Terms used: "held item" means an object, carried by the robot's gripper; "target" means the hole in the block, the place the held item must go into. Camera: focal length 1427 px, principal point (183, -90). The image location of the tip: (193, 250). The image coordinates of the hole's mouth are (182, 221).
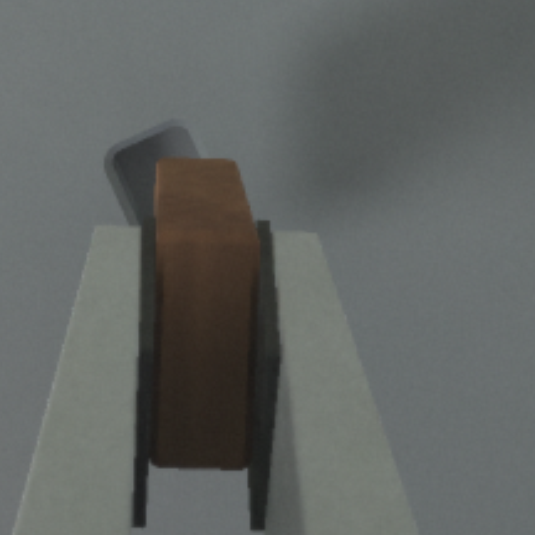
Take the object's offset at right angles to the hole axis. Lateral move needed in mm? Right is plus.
-0.8 mm
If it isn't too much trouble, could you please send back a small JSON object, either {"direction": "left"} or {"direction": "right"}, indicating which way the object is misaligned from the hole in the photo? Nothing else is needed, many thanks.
{"direction": "right"}
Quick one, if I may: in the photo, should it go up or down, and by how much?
Down, 0.9 mm
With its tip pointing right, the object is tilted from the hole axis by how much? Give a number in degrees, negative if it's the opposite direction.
0.0
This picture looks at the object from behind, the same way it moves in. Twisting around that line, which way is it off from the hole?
Clockwise.
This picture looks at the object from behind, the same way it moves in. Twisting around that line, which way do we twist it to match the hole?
Counterclockwise.
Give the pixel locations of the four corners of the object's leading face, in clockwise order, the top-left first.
(163, 162), (231, 164), (224, 338), (156, 336)
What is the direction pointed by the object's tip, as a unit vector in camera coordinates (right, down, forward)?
[-0.02, -0.02, 1.00]
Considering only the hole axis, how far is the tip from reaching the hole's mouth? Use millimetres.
Can't tell exactly when looking along the axis: roughly 12 to 29 mm. A side view would help.
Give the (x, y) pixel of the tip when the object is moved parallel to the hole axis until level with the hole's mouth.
(189, 212)
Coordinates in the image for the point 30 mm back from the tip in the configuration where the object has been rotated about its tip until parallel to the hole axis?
(204, 353)
